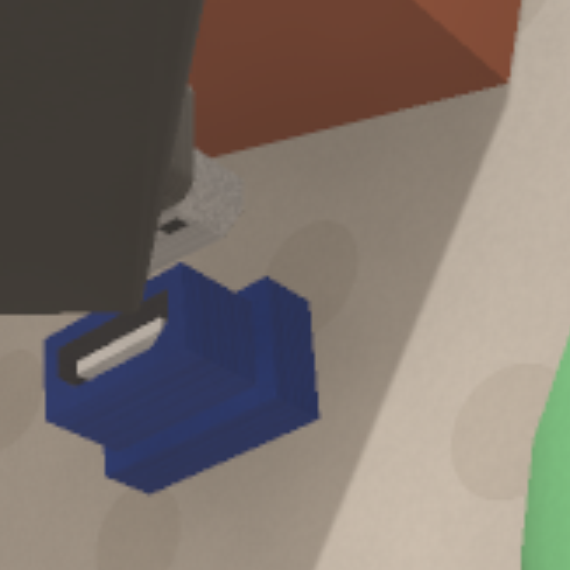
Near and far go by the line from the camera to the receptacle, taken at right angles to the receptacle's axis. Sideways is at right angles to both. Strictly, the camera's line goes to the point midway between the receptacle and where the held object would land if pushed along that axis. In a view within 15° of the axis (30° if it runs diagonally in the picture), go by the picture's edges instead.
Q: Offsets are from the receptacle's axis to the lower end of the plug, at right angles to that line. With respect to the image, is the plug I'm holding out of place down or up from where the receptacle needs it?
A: up

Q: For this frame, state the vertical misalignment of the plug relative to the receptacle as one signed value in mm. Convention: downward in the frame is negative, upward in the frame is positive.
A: +11.0 mm

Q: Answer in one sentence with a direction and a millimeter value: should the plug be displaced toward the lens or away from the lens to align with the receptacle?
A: It should be displaced 13.9 mm away from the lens.

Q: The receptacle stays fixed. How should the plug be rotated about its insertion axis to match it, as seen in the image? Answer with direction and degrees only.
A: counterclockwise 4 degrees

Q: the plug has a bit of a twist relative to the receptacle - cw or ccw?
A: cw

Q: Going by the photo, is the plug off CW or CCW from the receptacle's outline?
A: It's off 4° CW.
